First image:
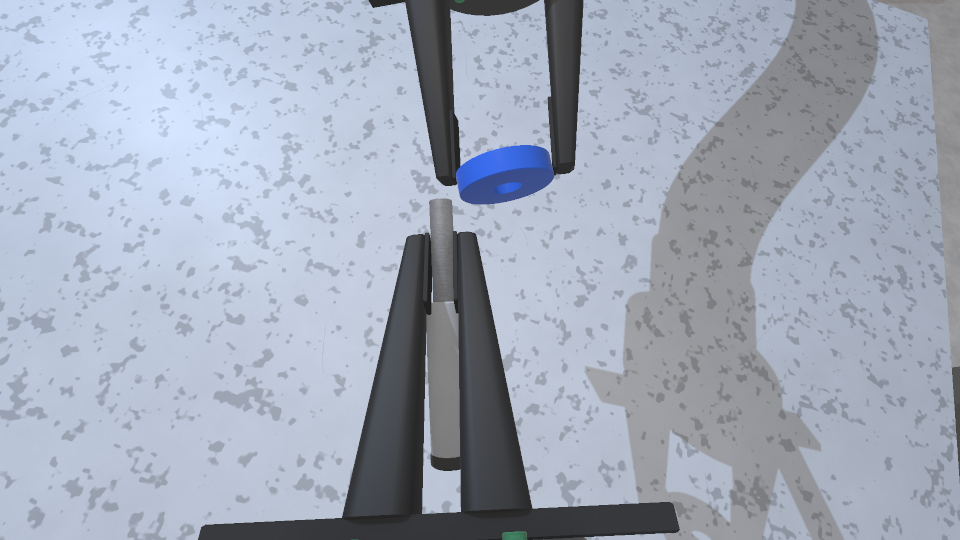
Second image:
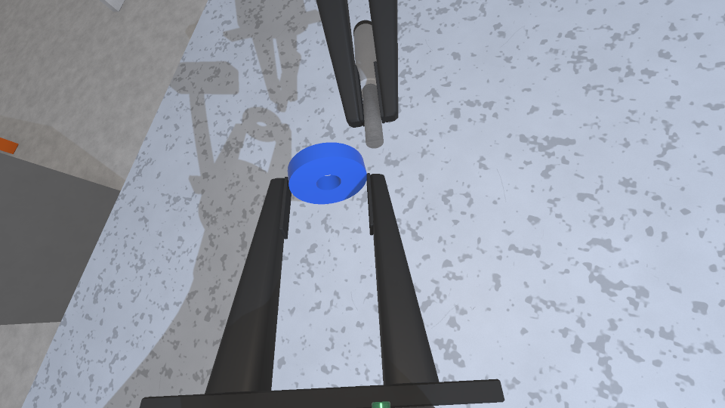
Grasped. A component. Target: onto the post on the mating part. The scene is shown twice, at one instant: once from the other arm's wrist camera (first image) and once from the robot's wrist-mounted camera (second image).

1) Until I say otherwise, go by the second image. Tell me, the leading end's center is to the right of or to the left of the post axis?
left
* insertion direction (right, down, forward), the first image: [0.05, 0.99, -0.10]
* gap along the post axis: 5 mm

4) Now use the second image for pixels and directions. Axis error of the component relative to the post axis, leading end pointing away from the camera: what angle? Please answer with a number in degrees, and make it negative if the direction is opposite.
-1
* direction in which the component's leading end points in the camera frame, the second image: [-0.19, -0.83, 0.52]
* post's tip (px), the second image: [374, 142]
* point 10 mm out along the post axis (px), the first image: [439, 173]
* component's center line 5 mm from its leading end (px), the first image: [504, 175]
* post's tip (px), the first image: [440, 201]

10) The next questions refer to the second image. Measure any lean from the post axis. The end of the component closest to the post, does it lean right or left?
It leans left.
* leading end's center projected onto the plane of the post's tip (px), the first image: [507, 202]
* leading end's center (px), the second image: [326, 168]
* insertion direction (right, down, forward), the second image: [-0.04, -0.84, 0.54]

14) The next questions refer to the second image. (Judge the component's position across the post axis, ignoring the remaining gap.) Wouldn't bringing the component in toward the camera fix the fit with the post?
Yes
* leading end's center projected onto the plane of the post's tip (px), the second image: [326, 159]
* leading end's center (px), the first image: [507, 188]

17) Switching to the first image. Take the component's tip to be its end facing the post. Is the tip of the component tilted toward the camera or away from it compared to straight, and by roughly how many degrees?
Toward the camera, 2°
